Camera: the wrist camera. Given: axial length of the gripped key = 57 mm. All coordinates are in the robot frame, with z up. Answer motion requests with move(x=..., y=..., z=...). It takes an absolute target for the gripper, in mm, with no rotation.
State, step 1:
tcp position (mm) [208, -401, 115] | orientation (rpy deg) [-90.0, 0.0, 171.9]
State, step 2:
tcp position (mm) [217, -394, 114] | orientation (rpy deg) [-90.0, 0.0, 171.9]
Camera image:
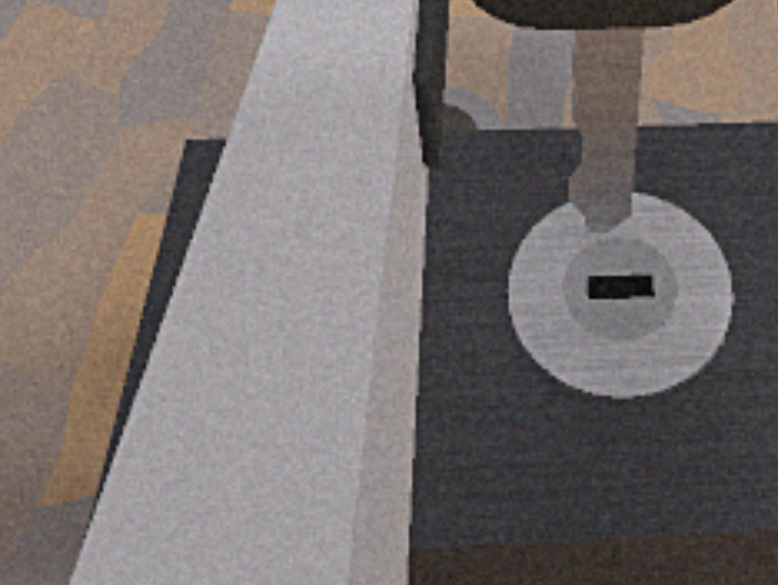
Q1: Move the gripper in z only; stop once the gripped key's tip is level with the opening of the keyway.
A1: move(x=217, y=-394, z=101)
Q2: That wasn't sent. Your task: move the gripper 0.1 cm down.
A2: move(x=217, y=-394, z=113)
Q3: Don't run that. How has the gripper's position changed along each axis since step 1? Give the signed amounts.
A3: [9, 7, -1]
